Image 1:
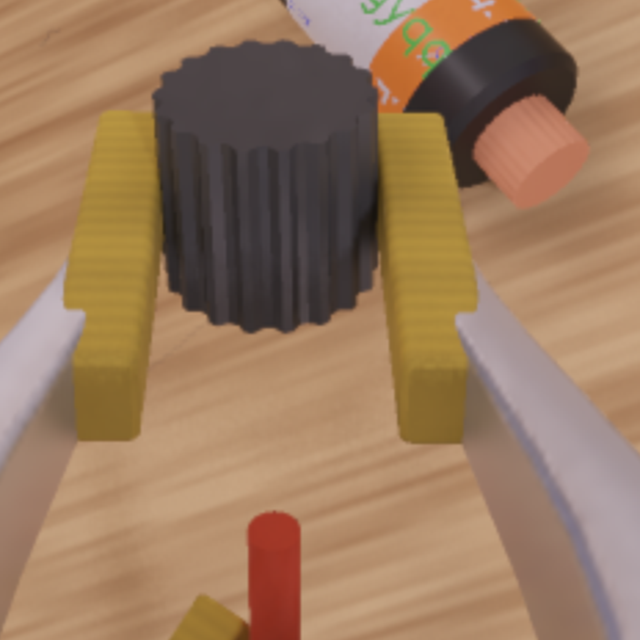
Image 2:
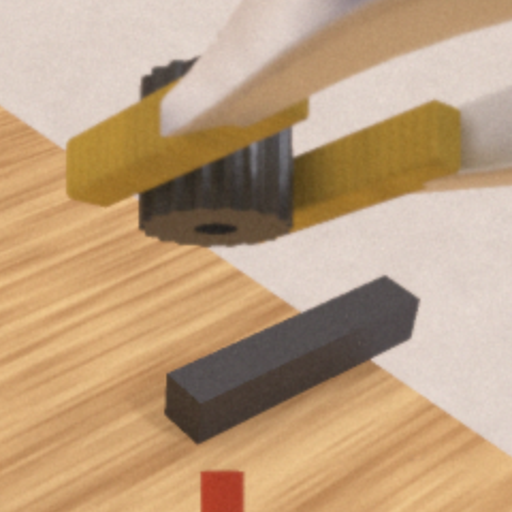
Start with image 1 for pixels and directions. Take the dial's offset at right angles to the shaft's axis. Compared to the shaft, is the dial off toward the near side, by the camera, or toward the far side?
Toward the far side, 1 mm.
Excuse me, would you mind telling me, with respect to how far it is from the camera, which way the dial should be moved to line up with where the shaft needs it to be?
Nearer the camera
